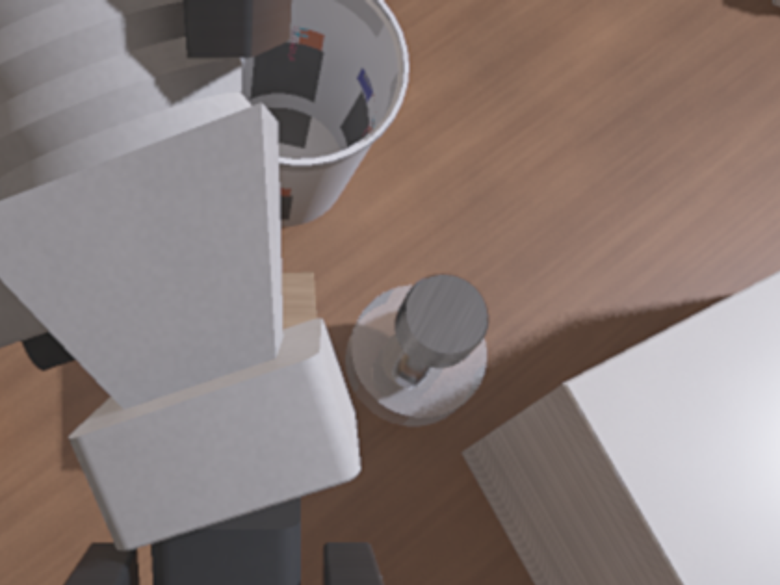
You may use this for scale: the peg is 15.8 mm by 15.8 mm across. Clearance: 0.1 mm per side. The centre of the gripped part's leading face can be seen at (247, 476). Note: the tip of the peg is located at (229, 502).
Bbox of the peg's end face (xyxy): [144, 479, 301, 529]
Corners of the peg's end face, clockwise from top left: (167, 479), (301, 479), (300, 529), (144, 529)
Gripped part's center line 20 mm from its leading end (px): (178, 295)
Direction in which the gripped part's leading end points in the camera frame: [0.33, 0.91, 0.26]
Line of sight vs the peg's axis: 70°
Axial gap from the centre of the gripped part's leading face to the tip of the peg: 4.1 mm
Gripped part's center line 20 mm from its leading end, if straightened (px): (243, 284)
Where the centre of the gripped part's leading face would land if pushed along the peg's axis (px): (248, 512)

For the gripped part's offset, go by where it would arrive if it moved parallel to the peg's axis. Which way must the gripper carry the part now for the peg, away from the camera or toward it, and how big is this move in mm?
Away from the camera, 3.4 mm.

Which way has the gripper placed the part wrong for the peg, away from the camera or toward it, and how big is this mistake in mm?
Toward the camera, 3.4 mm.

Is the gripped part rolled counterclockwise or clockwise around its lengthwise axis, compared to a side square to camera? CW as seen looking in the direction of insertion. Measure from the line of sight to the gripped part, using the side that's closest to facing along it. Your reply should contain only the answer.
Clockwise

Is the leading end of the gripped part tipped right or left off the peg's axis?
Right

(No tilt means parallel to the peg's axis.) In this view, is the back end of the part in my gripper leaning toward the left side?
Yes

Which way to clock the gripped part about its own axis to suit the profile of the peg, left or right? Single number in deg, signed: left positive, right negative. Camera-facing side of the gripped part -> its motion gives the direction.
-2

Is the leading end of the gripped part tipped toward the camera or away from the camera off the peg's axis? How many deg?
Toward, 2°

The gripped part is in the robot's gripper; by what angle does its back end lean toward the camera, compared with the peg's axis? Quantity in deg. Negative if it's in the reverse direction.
-2
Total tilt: 19°
